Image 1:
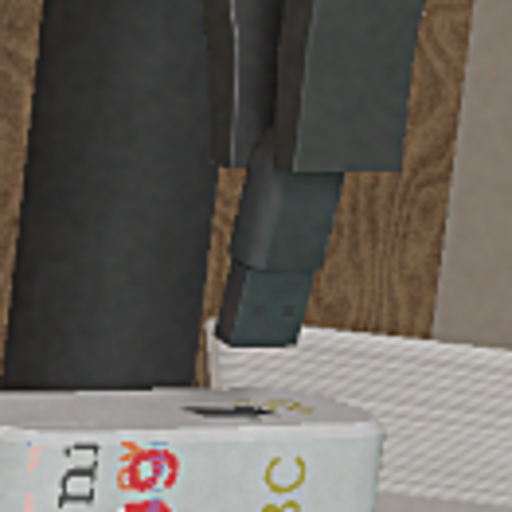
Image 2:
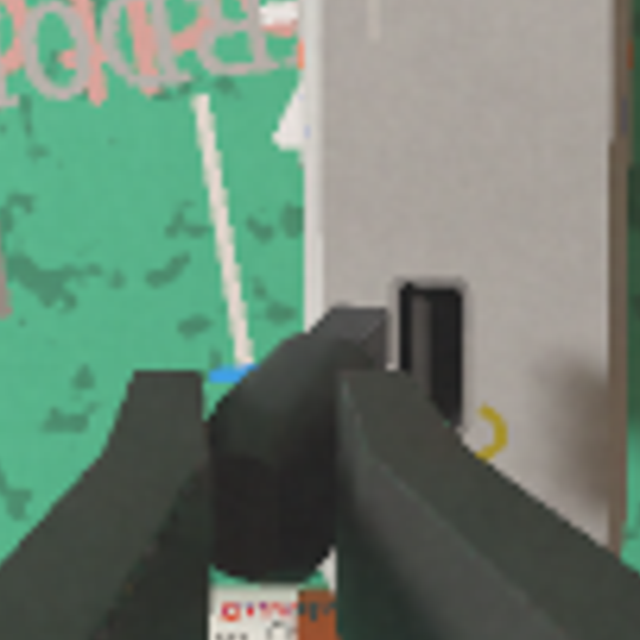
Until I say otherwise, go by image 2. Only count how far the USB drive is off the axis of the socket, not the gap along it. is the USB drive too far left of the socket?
yes
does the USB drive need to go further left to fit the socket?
no
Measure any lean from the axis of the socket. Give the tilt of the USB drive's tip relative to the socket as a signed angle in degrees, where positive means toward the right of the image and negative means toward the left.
+11°
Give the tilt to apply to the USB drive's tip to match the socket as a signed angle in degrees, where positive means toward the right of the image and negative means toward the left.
-11°
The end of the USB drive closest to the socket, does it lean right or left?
It leans right.
